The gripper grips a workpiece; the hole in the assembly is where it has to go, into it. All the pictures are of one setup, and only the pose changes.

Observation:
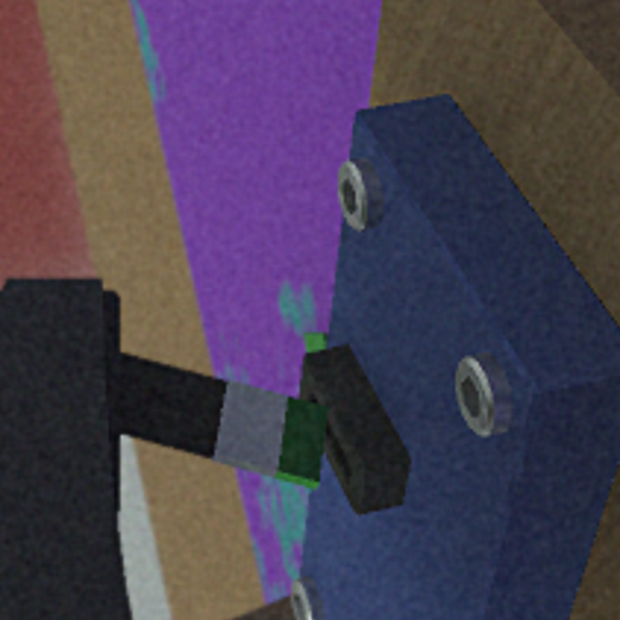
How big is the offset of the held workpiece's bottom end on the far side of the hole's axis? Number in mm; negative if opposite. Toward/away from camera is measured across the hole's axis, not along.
-7.4

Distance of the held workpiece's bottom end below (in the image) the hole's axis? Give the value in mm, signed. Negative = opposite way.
1.2

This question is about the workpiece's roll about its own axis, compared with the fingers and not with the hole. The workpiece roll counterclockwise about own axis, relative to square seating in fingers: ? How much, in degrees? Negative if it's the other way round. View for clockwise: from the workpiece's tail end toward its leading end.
3

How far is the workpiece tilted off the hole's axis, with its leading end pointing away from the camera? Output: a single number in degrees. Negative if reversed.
-8

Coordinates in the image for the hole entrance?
(327, 433)

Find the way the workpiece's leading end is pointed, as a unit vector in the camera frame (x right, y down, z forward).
[0.96, 0.26, 0.01]

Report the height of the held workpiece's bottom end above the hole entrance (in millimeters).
3.2

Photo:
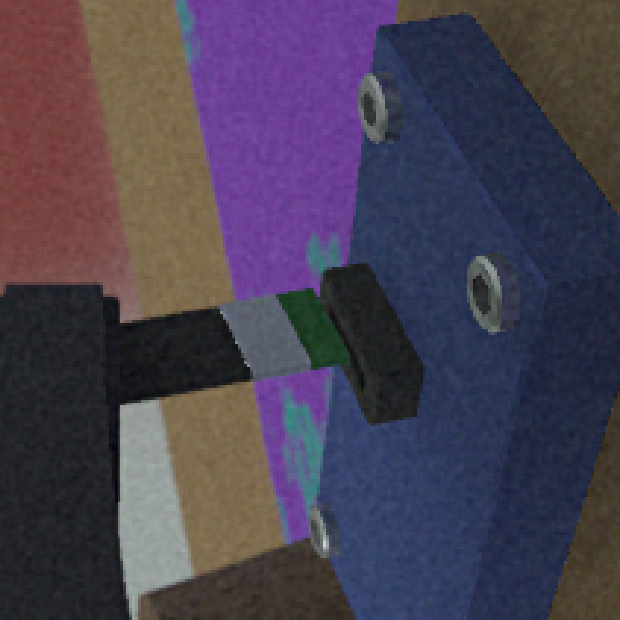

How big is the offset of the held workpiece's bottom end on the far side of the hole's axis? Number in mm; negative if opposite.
-5.2

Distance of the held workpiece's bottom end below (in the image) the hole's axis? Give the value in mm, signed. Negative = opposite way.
-2.4

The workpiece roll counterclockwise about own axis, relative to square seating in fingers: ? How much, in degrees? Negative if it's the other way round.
0

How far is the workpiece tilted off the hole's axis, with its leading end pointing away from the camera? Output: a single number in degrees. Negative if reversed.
3

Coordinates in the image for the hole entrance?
(344, 346)

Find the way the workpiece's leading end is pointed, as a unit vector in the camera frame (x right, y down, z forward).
[0.96, -0.17, 0.23]

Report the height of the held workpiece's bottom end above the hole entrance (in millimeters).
2.6

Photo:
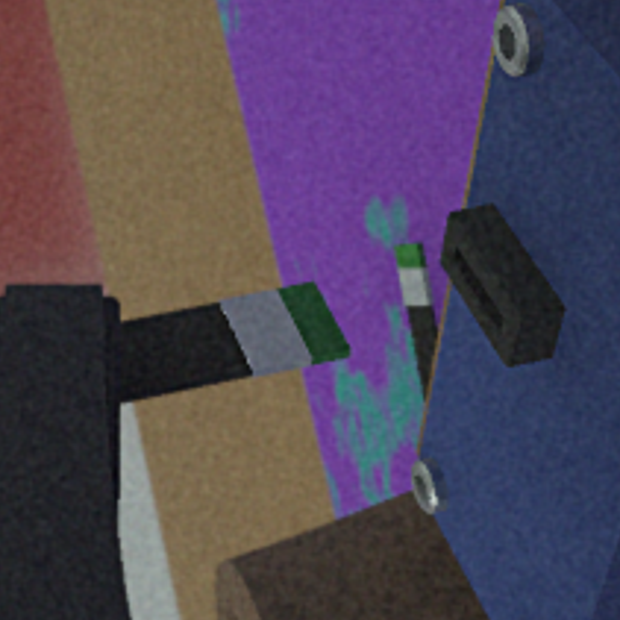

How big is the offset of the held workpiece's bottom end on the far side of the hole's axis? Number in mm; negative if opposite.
0.0

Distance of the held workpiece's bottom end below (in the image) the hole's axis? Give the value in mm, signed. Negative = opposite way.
0.0

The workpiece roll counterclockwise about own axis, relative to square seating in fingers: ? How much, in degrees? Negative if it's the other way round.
0

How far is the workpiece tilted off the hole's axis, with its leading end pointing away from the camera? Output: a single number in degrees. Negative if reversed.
0

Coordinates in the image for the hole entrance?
(475, 288)

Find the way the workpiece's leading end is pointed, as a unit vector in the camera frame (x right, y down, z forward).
[0.96, -0.19, 0.20]

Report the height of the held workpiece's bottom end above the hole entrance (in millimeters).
15.3

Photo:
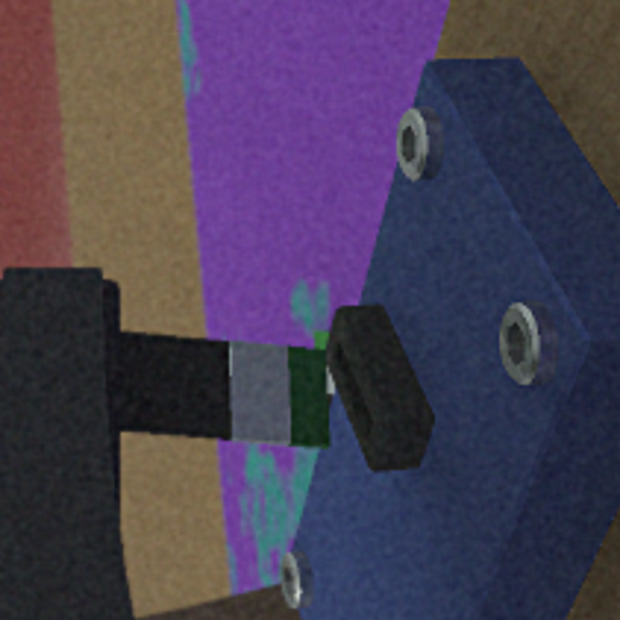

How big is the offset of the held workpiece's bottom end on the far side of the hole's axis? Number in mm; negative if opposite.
1.2

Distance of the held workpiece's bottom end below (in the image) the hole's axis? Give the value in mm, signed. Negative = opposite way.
0.9

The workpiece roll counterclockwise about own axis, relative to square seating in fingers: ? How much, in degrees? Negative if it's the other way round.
-25

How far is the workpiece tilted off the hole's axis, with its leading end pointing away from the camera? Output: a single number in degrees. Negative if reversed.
2

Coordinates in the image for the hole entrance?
(351, 387)

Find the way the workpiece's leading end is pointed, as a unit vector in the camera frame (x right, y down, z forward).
[0.97, 0.10, 0.23]

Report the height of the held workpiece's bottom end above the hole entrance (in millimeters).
2.3

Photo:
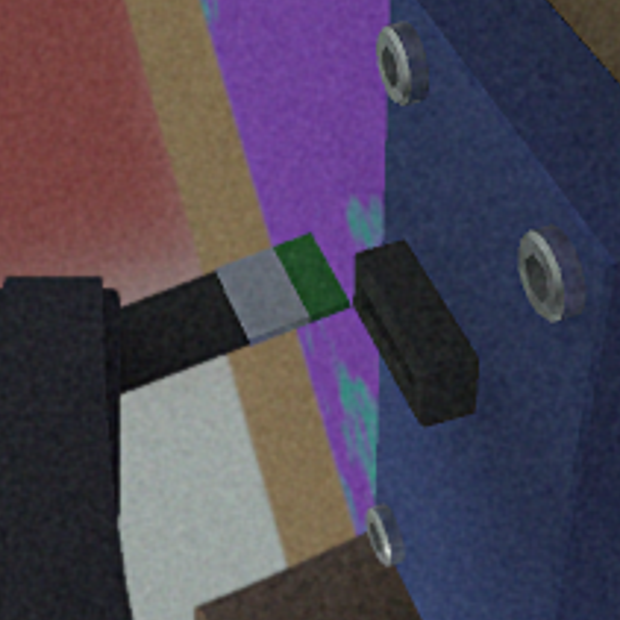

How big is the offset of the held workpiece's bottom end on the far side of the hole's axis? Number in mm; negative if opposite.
9.1

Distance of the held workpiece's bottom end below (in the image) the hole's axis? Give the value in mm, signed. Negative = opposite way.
-7.5

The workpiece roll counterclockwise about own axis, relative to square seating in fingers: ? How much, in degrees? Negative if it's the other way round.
0

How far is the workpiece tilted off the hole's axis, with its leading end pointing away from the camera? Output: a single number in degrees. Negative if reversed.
-6

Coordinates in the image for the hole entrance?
(386, 339)

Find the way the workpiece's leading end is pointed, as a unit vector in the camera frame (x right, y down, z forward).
[0.93, -0.36, 0.03]

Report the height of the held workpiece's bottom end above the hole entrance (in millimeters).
0.7

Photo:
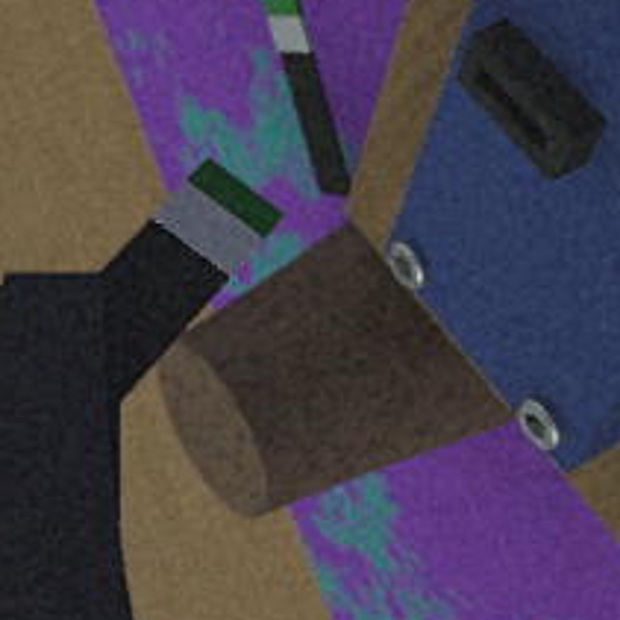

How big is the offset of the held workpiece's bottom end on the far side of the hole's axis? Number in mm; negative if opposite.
9.4

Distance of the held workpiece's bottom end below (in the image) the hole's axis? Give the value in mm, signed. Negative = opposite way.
-4.2

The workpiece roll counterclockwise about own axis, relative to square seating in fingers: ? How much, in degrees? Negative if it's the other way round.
-20

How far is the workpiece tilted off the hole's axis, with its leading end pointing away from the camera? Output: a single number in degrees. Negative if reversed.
11

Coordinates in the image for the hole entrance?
(508, 108)

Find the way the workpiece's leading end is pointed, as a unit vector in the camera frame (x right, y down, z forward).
[0.59, -0.64, 0.49]

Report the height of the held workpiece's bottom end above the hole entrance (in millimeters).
26.5

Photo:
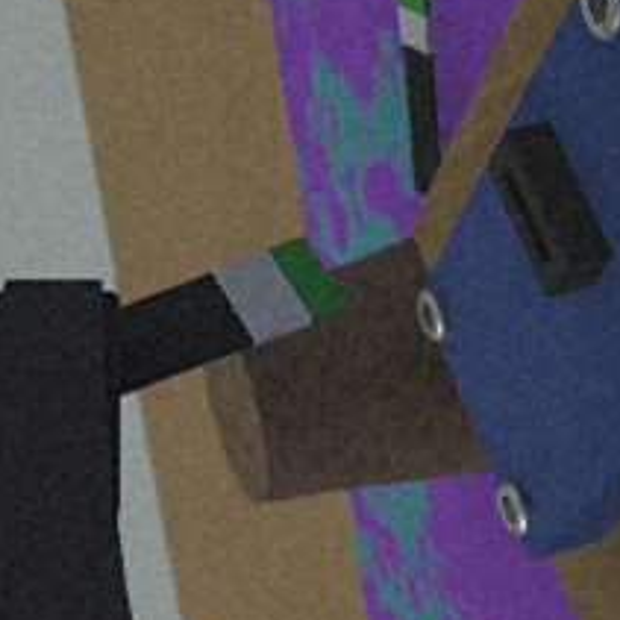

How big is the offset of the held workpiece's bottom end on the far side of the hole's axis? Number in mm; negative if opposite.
-1.9

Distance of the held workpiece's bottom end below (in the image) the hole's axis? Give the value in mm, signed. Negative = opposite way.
0.8

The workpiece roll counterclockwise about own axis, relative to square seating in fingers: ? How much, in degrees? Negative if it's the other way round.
-1

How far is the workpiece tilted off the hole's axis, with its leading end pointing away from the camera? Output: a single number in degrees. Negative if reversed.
-2

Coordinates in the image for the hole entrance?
(524, 214)

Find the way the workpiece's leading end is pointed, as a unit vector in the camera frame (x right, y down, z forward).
[0.92, -0.35, 0.16]

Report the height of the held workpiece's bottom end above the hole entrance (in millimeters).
22.2

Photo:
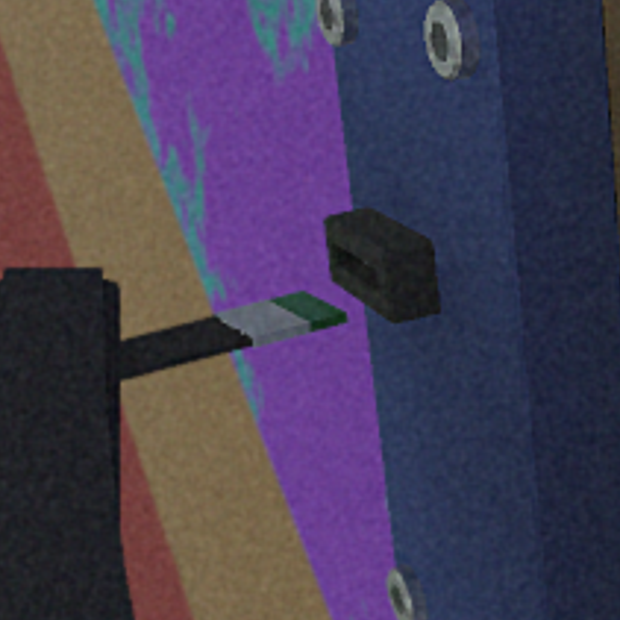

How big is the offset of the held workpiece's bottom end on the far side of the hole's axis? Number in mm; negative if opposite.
3.3

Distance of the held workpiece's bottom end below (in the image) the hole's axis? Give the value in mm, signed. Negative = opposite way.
2.9

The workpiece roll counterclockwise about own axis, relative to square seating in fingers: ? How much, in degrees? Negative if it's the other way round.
29

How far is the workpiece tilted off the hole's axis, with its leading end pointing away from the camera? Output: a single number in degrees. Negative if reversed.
5

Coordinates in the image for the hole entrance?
(355, 268)

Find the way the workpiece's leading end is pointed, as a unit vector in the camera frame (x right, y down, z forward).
[0.93, -0.23, 0.27]

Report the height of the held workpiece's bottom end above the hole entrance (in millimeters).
2.8
